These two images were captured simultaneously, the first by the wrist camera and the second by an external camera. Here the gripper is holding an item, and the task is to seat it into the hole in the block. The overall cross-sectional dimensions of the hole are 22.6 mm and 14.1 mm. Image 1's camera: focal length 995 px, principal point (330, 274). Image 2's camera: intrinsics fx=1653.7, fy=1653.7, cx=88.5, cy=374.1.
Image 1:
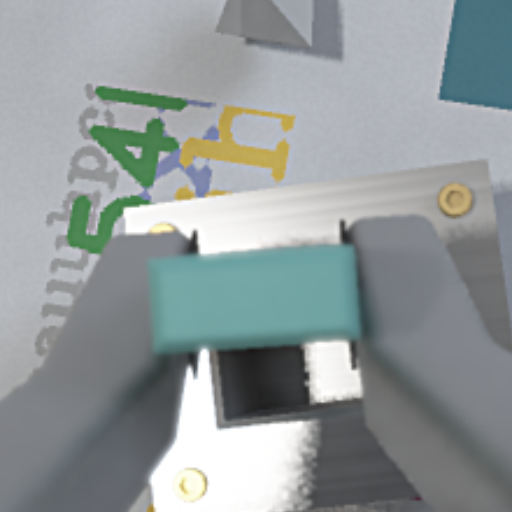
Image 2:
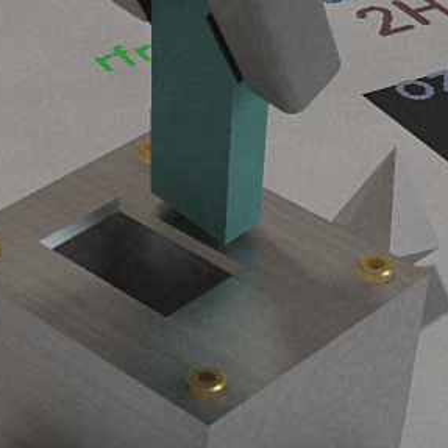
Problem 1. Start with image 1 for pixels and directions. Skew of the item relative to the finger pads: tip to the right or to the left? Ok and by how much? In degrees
0.0°
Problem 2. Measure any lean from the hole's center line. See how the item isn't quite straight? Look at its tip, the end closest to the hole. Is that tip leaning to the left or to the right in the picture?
Left
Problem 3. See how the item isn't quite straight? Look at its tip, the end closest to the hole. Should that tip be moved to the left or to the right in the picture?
Right
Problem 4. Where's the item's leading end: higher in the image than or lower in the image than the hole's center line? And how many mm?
higher, 13 mm
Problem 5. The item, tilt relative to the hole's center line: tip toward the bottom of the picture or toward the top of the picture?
up
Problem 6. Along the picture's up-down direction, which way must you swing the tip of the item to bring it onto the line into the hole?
Downward
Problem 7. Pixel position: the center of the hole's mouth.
(294, 363)
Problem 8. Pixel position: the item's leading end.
(282, 271)
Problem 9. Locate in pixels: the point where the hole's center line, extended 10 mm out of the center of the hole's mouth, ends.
(285, 364)
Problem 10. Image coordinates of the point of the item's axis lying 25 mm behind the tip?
(275, 278)
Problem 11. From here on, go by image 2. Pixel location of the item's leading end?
(204, 211)
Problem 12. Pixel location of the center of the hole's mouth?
(141, 254)
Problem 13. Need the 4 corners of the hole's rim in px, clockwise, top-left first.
(51, 241), (119, 203), (234, 267), (165, 310)
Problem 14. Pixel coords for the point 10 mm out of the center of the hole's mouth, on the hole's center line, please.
(143, 195)
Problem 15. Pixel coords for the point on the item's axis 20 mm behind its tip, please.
(208, 104)
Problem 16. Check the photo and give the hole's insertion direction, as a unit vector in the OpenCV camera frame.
[-0.01, 0.77, 0.64]
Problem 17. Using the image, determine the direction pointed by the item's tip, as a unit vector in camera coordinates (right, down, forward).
[0.02, 0.67, 0.75]
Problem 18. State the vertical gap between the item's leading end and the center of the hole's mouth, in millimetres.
1 mm
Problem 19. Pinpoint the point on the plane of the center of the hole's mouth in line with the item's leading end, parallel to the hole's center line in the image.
(204, 217)
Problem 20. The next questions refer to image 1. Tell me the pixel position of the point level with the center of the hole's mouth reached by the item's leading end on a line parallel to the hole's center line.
(282, 272)
